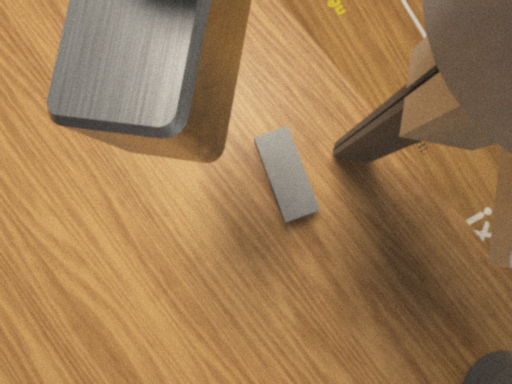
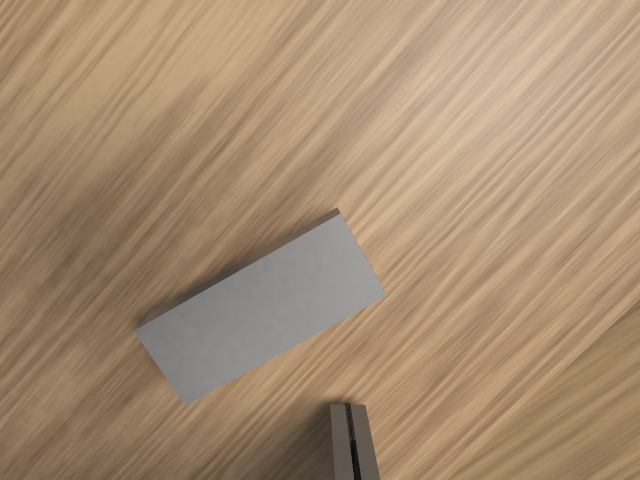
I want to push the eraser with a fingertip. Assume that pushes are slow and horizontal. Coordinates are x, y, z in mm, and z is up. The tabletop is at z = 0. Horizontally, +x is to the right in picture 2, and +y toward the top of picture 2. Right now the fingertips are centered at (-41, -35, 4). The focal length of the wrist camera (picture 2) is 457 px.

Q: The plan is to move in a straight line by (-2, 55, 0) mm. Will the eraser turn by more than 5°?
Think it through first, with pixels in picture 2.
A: The push goes from (346, 442) to (338, 241).
In picture 2, it goes mostly up.
The center of mass is at (262, 304).
The push's line passes right of the center of mass.
Pushing up, right of the center of mass, turns it counterclockwise.
Answer: Yes
